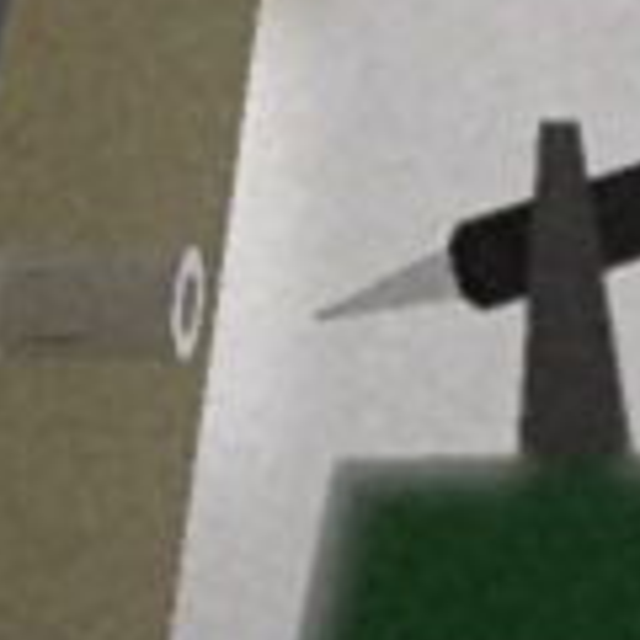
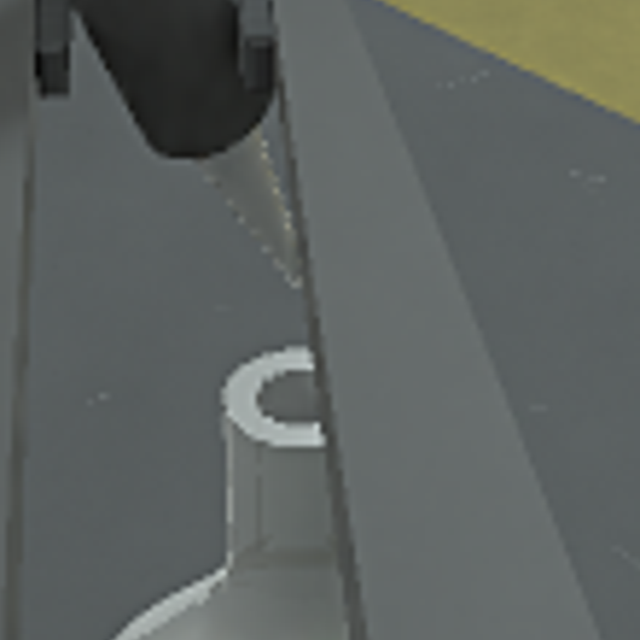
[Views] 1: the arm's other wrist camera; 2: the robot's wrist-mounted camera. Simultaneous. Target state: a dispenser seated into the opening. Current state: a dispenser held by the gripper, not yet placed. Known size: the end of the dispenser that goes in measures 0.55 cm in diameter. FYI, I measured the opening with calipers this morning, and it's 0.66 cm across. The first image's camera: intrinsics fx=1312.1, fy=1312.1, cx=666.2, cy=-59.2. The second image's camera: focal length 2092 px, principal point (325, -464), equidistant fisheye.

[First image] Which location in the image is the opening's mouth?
(188, 303)
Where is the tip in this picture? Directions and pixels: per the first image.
(317, 317)
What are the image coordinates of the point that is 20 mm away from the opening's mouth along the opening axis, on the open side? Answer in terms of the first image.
(384, 301)
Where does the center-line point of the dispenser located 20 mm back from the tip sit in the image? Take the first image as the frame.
(500, 257)
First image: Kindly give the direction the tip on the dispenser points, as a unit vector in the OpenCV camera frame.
[-0.95, 0.32, 0.05]
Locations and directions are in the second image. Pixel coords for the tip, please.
(300, 283)
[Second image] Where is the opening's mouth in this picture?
(299, 397)
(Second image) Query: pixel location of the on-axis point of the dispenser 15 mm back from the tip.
(219, 131)
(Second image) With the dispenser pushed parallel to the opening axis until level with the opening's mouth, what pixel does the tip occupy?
(301, 422)
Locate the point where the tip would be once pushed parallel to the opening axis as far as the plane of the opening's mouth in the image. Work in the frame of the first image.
(181, 318)
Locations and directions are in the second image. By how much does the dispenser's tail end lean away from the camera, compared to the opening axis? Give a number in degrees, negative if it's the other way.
-4
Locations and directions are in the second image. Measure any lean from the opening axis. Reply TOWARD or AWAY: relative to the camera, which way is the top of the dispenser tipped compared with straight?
TOWARD
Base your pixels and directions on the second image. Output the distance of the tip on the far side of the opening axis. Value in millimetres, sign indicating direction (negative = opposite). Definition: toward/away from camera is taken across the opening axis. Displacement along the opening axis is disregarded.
-2.9
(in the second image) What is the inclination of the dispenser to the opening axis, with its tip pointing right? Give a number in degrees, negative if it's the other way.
21
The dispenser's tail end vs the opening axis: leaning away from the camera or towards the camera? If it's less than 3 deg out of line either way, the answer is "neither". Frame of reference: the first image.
towards
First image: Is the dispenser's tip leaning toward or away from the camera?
It's leaning away from the camera.
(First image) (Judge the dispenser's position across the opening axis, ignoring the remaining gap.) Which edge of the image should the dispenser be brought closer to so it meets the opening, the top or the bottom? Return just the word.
top
